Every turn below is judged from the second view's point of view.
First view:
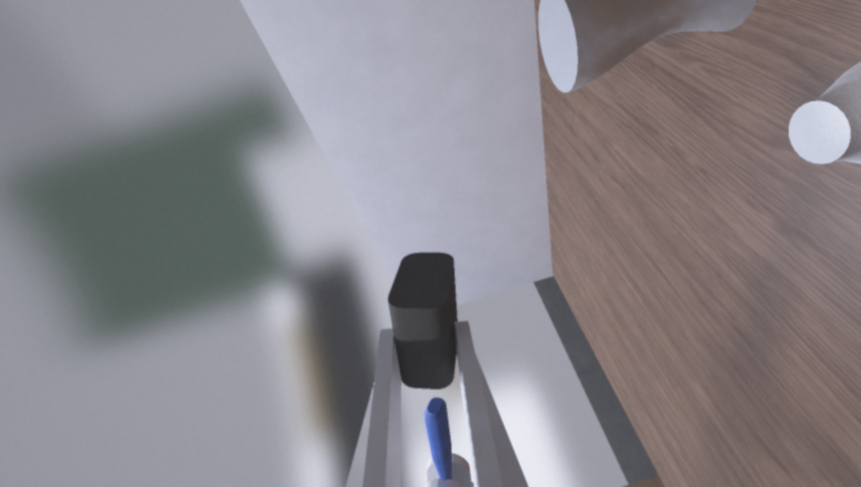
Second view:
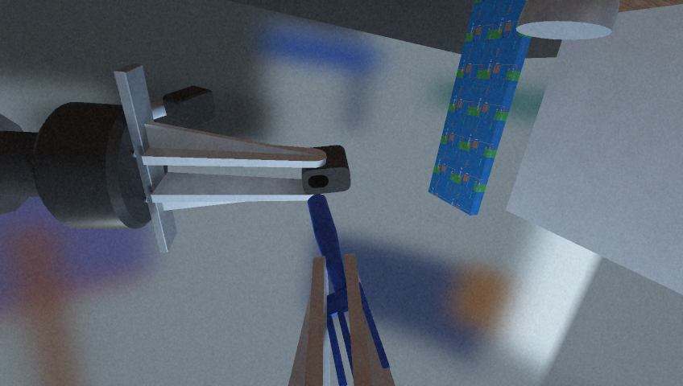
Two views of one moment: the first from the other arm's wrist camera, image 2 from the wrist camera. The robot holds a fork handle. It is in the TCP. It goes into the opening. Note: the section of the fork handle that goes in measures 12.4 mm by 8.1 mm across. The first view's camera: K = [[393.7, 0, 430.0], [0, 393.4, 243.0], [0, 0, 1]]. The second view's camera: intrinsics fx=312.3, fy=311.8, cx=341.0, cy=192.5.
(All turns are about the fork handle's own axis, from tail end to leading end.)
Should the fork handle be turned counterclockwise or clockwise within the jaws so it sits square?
clockwise
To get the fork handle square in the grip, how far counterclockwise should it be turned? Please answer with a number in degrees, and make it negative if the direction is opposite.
-14
